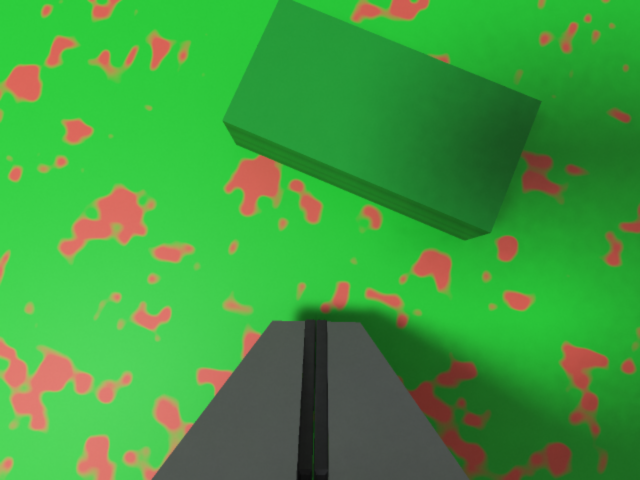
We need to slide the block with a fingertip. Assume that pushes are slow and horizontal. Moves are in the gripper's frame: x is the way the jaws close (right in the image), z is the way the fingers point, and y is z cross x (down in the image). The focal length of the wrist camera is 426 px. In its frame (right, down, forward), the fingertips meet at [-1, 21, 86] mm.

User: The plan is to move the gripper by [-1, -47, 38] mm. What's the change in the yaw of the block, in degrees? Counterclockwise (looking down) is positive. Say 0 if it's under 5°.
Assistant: -43

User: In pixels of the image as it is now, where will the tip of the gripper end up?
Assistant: [318, 59]
